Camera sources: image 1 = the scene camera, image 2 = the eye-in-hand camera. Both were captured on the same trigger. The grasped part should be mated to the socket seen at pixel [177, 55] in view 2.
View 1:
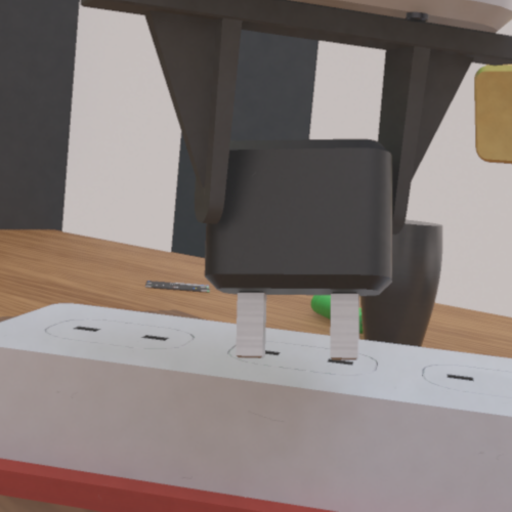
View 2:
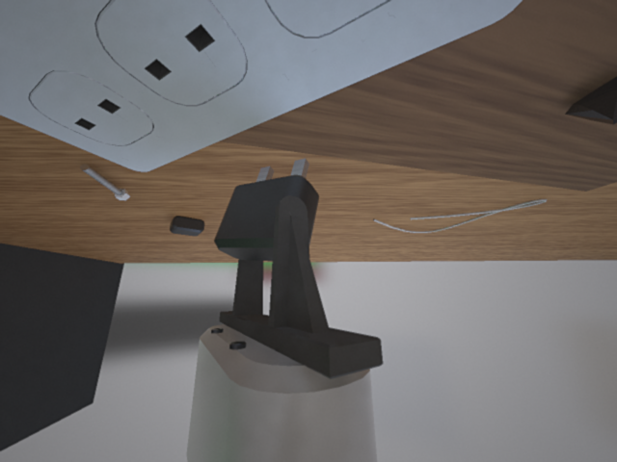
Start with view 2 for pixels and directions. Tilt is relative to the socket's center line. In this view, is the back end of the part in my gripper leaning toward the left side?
Yes
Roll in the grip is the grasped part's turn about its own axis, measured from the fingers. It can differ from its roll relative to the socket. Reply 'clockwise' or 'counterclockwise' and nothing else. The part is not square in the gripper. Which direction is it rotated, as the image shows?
clockwise
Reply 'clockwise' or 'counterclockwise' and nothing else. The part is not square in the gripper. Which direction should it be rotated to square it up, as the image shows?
counterclockwise
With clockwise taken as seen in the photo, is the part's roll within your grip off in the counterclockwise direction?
No
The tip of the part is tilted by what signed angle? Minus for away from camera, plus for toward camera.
-4°
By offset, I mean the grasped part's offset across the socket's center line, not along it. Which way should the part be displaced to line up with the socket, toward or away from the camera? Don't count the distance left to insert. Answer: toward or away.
toward
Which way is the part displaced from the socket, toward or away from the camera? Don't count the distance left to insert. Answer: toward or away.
away
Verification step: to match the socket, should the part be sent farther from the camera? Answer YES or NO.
NO
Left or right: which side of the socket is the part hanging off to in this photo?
right
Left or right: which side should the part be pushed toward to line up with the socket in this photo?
left
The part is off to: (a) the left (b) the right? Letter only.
b
